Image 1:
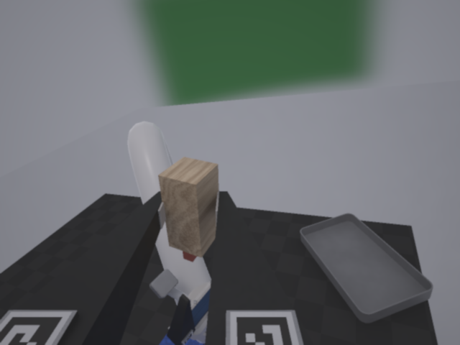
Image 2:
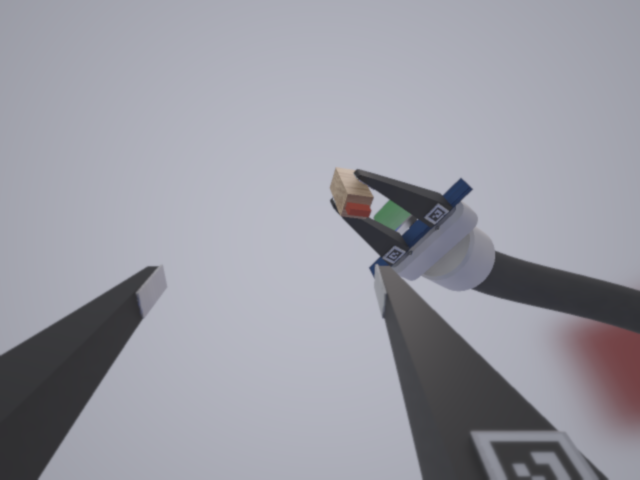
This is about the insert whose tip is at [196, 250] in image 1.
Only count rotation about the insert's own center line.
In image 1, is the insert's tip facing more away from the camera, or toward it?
away

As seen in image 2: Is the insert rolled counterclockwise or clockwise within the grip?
counterclockwise
